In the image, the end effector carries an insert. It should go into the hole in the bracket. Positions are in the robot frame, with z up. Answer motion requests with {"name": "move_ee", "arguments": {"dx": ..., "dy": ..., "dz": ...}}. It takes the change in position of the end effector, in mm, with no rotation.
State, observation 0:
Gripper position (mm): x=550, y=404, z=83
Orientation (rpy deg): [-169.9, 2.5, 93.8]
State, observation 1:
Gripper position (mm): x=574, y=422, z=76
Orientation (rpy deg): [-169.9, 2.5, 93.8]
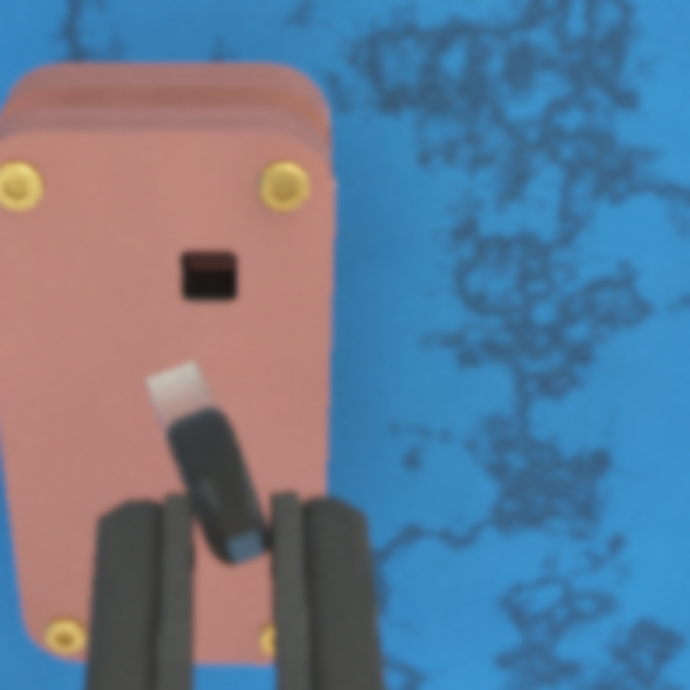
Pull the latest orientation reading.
[-169.9, 2.5, 93.8]

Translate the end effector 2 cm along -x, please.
{"name": "move_ee", "arguments": {"dx": -20, "dy": 0, "dz": 0}}

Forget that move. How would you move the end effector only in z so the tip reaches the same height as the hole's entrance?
{"name": "move_ee", "arguments": {"dx": 0, "dy": 0, "dz": -27}}
